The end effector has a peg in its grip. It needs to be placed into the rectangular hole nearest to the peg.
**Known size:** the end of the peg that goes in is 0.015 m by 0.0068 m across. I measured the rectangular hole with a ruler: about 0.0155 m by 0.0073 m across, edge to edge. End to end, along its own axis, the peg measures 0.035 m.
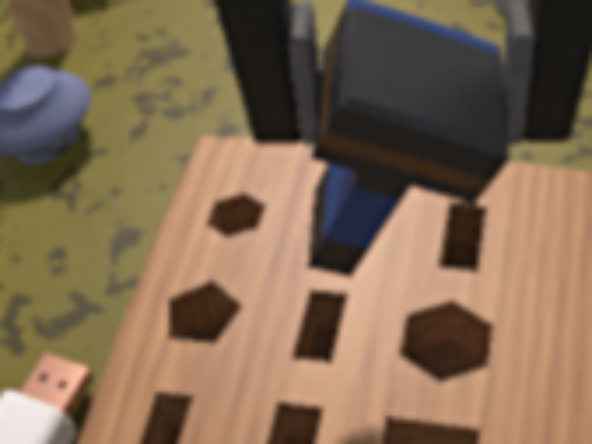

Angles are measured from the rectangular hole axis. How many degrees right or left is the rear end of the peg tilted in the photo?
22.7° right.

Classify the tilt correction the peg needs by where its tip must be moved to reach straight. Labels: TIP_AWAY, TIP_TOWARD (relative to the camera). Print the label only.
TIP_TOWARD

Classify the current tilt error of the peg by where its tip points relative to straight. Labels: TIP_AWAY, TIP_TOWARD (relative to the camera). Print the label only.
TIP_AWAY

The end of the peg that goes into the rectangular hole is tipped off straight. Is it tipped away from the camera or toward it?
away

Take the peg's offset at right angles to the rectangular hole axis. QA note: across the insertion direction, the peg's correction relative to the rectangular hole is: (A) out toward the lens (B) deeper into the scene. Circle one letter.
B

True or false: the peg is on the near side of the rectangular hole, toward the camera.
True

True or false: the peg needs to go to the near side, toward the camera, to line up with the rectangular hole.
False

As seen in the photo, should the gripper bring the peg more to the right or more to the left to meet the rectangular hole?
It should bring it more to the left.

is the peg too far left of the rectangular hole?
no

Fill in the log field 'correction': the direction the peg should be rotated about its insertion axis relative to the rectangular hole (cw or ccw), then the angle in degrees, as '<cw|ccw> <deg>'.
cw 8.9

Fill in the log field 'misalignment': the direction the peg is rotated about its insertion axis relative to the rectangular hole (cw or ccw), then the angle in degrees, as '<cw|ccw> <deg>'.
ccw 8.9

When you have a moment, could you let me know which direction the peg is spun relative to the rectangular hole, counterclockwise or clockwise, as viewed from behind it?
Counterclockwise
